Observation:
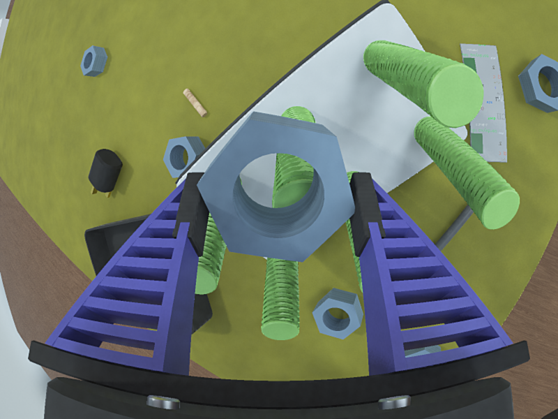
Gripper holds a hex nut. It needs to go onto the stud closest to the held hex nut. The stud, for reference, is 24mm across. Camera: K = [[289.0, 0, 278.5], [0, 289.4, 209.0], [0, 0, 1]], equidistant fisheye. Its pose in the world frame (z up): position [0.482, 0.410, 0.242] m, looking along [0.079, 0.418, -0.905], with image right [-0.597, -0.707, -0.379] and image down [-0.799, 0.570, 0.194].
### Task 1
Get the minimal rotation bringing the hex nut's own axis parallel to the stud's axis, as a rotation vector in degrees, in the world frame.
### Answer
[-9, -5, -5]
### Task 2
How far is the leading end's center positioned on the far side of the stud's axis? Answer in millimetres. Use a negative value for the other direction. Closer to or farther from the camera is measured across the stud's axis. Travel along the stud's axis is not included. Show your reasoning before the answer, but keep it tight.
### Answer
Leading end at [276, 174], stud at [303, 207]
Gap along the axis ≈ 4.3 mm
Pushed straight on, it lands at [277, 168]
Its miss has a component of 39.4 px closer to the camera
Scale that way ≈ 2.35 px/mm
Offset = 39.4 / 2.35 = 16.8 mm
=> -16.8
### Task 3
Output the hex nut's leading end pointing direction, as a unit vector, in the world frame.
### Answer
[0.43, 0.16, -0.89]
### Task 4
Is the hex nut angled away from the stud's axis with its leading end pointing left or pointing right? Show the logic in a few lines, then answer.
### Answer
Leading end at [276, 174]
20 mm back along its center line: [278, 197]
If it were straight, that would be at [273, 210]
The difference has a component of 5.2 px right
At about 3.69 px/mm, that's 5.2 / 3.69 = 1.4 mm
Its back end leans asin(1.4 / 20) = 4° that way, so its leading end points left
=> Left
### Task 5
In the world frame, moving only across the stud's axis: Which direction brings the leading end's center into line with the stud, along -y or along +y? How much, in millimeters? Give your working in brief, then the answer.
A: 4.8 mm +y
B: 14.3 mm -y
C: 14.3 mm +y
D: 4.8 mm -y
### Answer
Move right ≈ 9.3 mm, along [-0.60, -0.73, -0.34]
Move farther from the camera ≈ 16.8 mm, along [-0.61, 0.69, -0.39]
y: 9.3 × -0.73 + 16.8 × 0.69 = 4.8 mm
=> A
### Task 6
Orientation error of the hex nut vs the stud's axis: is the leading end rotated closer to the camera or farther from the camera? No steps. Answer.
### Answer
Farther
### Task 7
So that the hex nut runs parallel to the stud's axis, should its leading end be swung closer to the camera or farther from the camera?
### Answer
Closer
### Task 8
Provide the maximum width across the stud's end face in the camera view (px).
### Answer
57
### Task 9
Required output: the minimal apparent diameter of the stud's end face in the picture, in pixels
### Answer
46
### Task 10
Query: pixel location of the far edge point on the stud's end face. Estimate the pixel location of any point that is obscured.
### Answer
[302, 229]
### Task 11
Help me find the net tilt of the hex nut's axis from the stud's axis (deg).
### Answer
12
